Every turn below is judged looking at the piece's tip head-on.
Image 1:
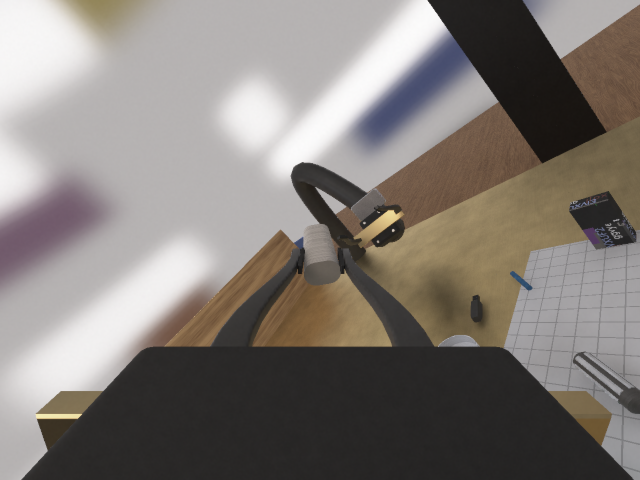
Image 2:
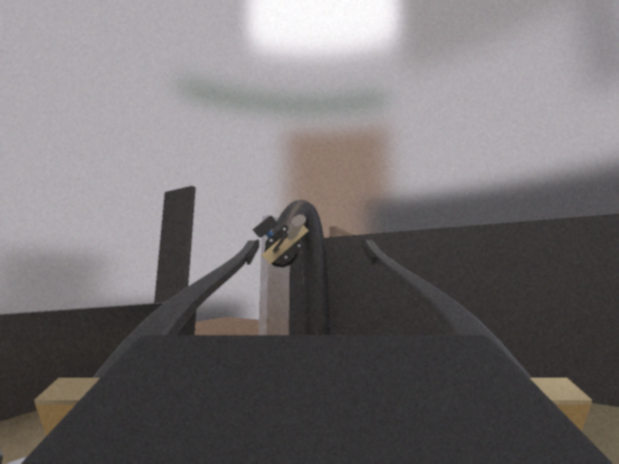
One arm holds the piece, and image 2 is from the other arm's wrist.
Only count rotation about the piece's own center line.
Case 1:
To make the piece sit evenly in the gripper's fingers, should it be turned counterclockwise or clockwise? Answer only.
counterclockwise

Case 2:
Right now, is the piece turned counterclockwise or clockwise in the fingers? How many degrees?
clockwise, 9 degrees
